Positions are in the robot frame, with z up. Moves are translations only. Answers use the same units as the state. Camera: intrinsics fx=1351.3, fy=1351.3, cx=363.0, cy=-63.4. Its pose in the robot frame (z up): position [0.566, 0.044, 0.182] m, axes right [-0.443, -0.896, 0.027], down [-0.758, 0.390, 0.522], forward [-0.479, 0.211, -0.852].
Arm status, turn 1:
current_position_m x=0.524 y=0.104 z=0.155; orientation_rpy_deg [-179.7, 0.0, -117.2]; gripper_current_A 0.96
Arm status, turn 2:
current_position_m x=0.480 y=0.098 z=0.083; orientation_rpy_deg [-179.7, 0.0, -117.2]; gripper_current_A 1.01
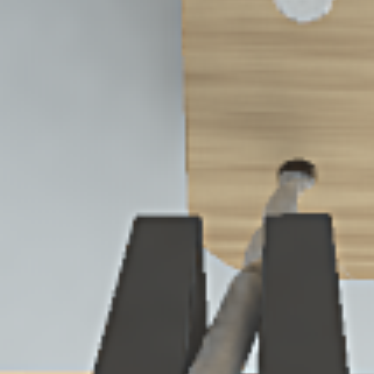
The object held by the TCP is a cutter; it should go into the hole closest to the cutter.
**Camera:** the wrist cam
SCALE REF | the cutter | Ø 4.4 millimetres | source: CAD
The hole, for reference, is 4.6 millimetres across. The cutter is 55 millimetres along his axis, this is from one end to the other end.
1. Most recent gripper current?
1.01 A
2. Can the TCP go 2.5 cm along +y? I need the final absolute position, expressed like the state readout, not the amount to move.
x=0.480 y=0.123 z=0.083
